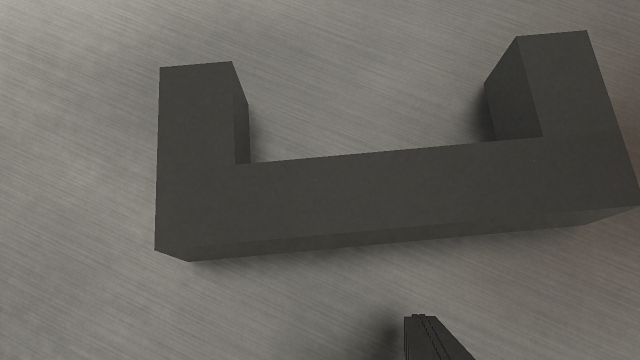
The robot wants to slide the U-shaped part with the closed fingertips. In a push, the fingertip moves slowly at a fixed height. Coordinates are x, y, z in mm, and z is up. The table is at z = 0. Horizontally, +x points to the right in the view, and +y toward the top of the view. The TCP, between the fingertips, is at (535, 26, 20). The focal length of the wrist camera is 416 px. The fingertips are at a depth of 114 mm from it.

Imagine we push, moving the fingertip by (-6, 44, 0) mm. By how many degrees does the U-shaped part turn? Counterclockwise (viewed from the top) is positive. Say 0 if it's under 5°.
0
